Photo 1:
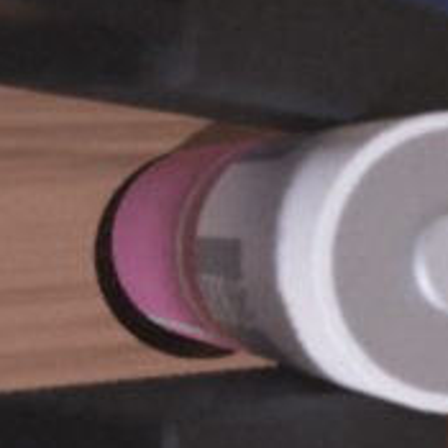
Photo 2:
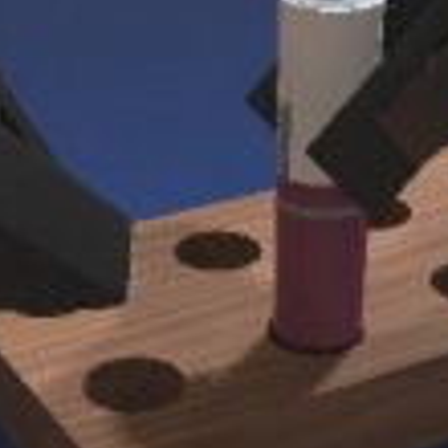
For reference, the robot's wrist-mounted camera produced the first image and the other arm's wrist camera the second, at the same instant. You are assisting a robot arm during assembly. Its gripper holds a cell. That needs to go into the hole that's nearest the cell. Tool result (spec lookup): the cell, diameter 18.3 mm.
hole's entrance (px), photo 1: (203, 254)
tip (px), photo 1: (209, 242)
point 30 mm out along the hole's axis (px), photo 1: (290, 263)
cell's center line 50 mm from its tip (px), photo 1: (380, 255)
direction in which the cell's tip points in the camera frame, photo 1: [-0.47, -0.03, 0.88]
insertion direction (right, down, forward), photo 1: [-0.47, -0.03, 0.88]
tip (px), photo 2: (317, 327)
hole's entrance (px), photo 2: (315, 330)
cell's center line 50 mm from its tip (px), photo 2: (328, 81)
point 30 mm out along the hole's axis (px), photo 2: (321, 192)
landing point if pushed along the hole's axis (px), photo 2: (317, 333)
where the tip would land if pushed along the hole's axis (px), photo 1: (206, 242)

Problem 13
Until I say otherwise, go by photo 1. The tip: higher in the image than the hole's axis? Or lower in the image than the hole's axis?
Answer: higher

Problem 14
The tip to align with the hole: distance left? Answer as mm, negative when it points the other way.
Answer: 0.2

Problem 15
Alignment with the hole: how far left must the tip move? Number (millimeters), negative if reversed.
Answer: 0.2

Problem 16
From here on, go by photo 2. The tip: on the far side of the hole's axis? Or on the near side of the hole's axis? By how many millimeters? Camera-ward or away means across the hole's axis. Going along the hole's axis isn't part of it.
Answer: near side, 1.1 mm

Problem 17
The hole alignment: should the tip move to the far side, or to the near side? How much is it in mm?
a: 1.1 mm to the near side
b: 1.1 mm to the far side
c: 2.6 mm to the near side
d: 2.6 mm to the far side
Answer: b
